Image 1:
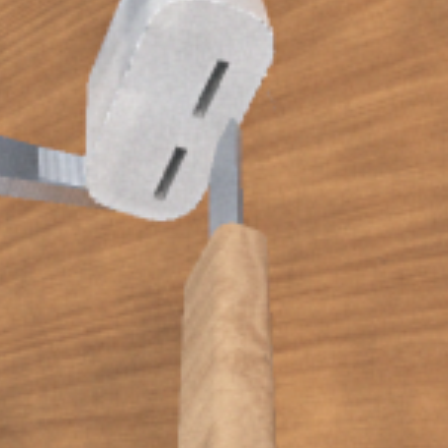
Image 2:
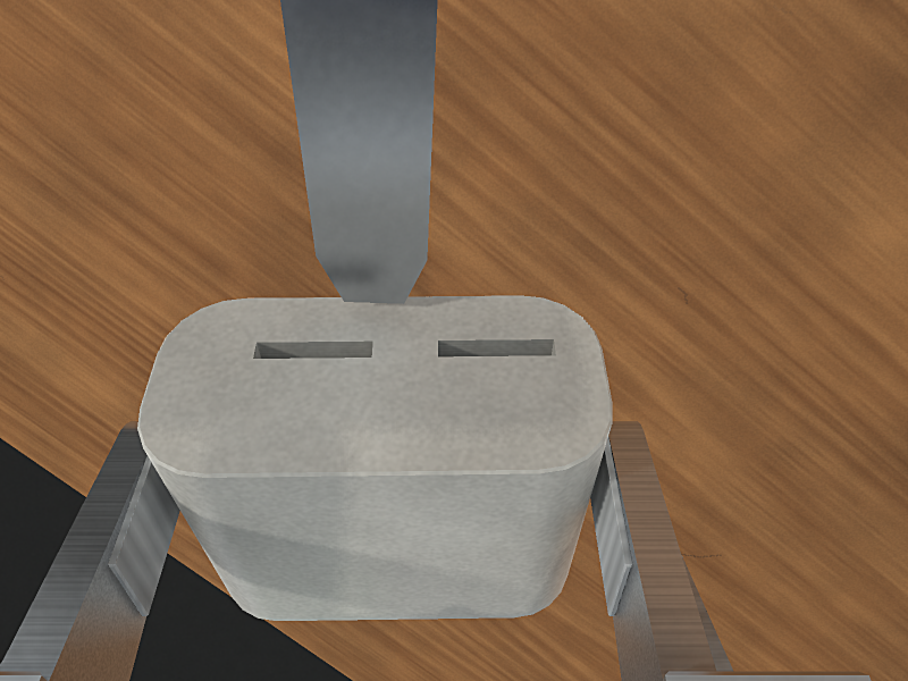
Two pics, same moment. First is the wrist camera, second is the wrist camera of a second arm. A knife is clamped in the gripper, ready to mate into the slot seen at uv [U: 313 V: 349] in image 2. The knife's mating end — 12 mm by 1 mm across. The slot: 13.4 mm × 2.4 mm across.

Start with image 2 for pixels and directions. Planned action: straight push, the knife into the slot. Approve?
No. Swing the knife's tail end 2° left and 5° away from the camera, pivoting on its tip. Shift the knife 0.008 m left and 0.004 m towards the camera. Then guide it straight in.
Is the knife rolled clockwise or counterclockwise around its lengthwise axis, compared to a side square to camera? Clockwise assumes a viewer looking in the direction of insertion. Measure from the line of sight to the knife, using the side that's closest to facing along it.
clockwise
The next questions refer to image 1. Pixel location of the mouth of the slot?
(210, 89)
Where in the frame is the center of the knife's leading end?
(225, 131)
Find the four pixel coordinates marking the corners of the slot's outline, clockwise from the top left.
(218, 59), (230, 63), (202, 119), (190, 115)
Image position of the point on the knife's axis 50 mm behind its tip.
(225, 296)
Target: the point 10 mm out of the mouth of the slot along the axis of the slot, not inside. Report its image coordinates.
(214, 114)
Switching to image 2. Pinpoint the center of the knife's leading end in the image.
(374, 301)
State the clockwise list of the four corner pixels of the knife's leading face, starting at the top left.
(344, 298), (404, 300), (404, 303), (344, 301)
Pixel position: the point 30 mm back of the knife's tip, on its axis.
(363, 77)
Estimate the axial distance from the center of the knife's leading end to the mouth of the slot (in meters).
0.002 m
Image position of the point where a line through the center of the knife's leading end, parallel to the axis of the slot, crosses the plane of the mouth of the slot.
(375, 311)
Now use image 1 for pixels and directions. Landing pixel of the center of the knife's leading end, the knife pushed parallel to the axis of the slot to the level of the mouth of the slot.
(224, 126)
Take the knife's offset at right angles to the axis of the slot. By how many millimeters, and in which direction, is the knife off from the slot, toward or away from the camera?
9 mm away from the camera
